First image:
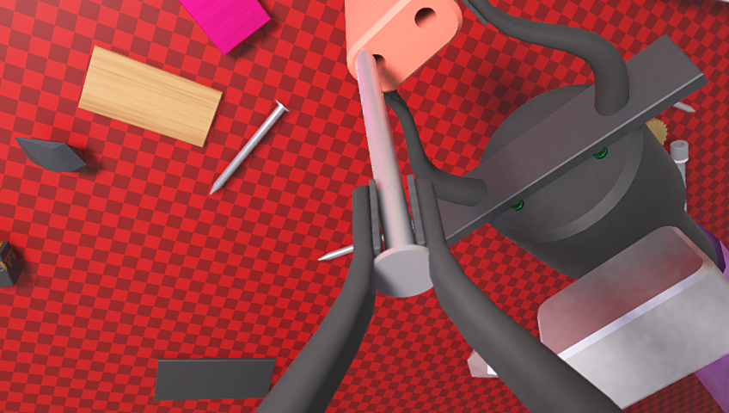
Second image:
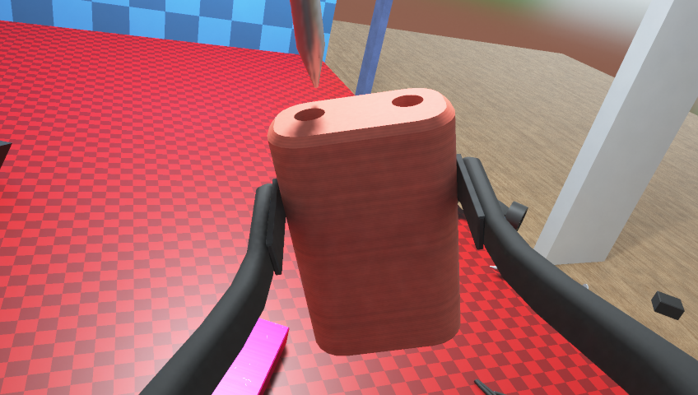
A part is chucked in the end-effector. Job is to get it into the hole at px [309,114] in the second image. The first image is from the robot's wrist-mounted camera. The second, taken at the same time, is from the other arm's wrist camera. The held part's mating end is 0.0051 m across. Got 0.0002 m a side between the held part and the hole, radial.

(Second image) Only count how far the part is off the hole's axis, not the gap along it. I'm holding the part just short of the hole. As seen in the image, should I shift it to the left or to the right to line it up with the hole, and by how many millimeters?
To the left, 2.1 mm
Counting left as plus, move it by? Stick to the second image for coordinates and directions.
2.1 mm
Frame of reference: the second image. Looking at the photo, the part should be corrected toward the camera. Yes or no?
Yes
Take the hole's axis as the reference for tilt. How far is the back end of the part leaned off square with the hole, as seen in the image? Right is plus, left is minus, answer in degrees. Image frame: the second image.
2°
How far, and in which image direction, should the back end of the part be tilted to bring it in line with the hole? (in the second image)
2° to the left
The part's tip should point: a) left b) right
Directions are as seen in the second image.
b
